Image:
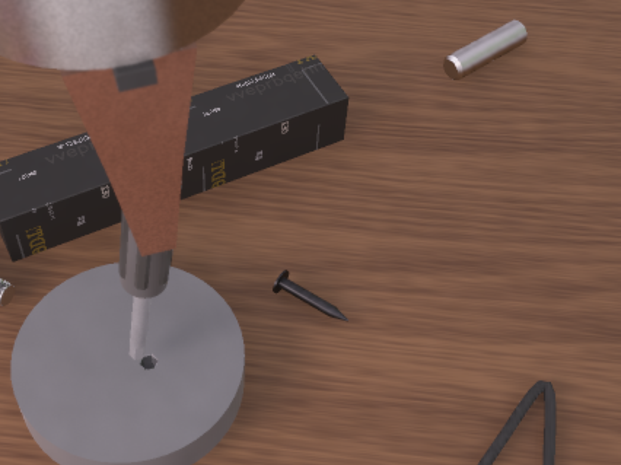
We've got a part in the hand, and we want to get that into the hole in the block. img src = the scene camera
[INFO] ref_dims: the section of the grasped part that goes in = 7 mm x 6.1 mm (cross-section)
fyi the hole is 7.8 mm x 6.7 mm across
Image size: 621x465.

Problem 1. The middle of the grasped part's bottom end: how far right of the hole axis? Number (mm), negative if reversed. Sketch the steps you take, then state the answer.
Leading end at (137, 354), hole at (148, 361)
Gap along the axis ≈ 8.1 mm
Pushed straight in, it lands at (138, 363)
Its miss has a component of 10.1 px left
Scale that way ≈ 2.28 px/mm
Offset = 10.1 / 2.28 = 4.4 mm
So: -4.4

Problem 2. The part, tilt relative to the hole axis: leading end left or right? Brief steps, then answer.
Leading end at (137, 354)
50 mm back along its center line: (143, 288)
If it were straight, that would be at (125, 288)
The difference has a component of 17.2 px right
At about 2.56 px/mm, that's 17.2 / 2.56 = 6.7 mm
Its top leans asin(6.7 / 50) = 8° that way, so its leading end points left
So: Left

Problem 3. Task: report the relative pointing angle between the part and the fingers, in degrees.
10

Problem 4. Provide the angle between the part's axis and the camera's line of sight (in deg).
31
